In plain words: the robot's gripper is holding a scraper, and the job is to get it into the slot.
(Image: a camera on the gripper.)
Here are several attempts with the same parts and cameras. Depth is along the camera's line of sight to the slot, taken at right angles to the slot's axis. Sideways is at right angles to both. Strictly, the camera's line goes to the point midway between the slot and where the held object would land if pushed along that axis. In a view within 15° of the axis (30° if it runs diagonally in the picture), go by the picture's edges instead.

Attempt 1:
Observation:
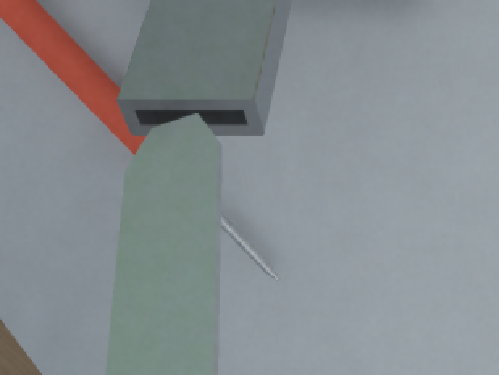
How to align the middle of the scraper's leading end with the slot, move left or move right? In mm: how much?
Right, 2.1 mm
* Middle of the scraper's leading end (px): [175, 121]

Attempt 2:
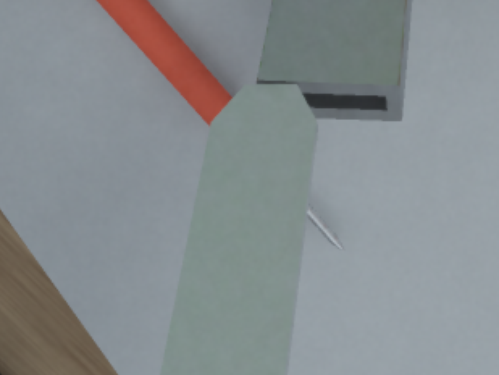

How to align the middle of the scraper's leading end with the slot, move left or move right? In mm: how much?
Right, 9.0 mm
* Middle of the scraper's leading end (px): [271, 85]

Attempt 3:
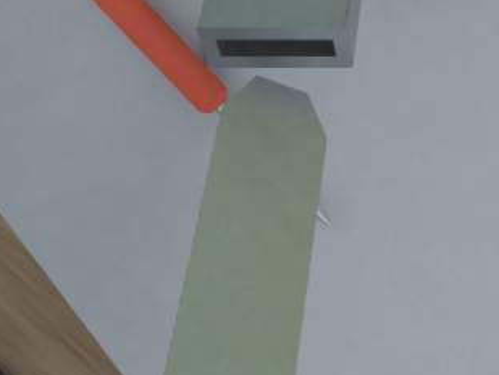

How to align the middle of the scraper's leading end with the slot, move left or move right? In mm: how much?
Left, 1.7 mm
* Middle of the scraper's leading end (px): [282, 85]

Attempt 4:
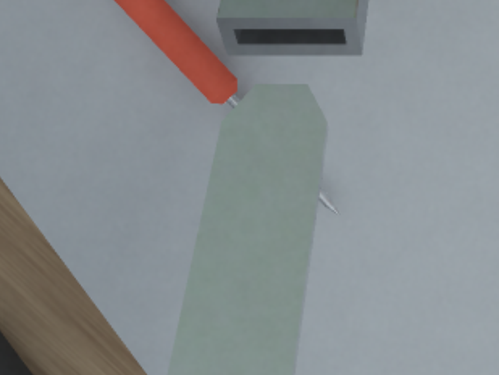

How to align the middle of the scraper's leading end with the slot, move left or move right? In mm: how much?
0.0 mm
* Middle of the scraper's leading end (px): [282, 85]

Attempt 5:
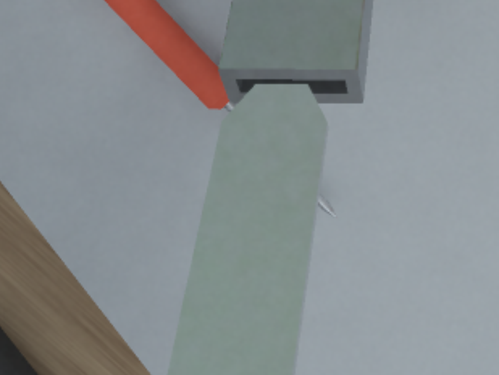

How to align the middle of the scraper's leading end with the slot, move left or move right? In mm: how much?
Right, 1.5 mm
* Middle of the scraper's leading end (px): [282, 85]

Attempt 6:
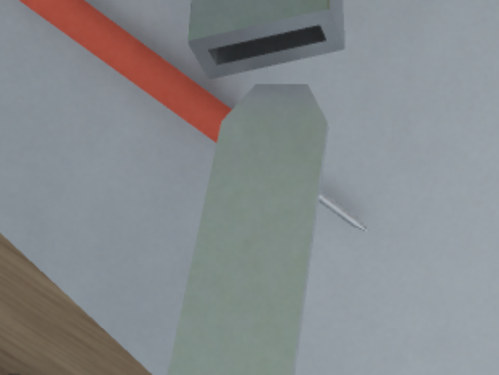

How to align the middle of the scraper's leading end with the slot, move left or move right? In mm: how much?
Left, 2.1 mm
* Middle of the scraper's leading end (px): [282, 85]
